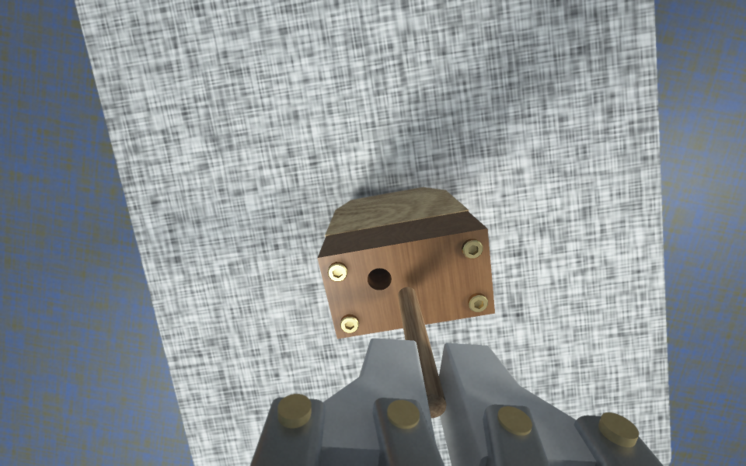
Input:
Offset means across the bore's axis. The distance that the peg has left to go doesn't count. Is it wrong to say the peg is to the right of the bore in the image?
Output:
No
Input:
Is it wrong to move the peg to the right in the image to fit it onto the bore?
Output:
Yes
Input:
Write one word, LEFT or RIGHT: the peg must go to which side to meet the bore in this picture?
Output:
LEFT
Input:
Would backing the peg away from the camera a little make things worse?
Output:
Yes
